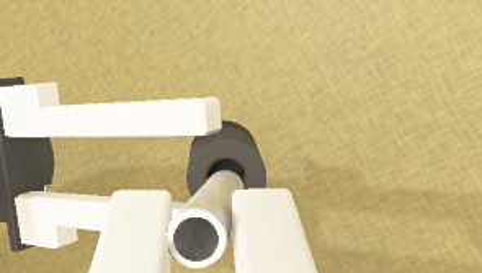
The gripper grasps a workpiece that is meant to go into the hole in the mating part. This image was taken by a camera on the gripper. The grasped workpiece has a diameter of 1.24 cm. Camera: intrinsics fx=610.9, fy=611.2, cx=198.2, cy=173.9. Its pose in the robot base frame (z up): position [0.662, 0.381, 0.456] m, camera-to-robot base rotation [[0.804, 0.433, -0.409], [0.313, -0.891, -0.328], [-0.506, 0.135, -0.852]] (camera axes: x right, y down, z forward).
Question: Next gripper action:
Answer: Swing the workpiece's back end 5.6° right and 8.2° down in the image, pivoting on its tip. Move the workpiece 1 mm right and 2 mm down in the image. Then slide it straight in.
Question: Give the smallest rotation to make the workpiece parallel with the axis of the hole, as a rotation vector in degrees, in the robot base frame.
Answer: [5, 8, -4]
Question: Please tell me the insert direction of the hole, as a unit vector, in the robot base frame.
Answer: [-0.49, -0.10, -0.87]
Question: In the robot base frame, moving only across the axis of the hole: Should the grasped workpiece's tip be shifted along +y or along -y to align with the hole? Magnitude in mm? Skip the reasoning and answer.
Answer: -y, 2 mm
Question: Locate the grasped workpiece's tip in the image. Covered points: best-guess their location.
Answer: [225, 189]
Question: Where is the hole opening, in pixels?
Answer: [226, 178]
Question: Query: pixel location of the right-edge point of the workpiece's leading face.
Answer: [243, 189]
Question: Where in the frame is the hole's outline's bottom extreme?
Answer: [226, 197]
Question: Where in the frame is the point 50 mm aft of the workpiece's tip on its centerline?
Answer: [210, 213]
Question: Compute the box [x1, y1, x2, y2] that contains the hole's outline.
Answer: [207, 159, 245, 197]
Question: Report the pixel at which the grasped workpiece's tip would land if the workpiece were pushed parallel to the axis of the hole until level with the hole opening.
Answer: [223, 172]
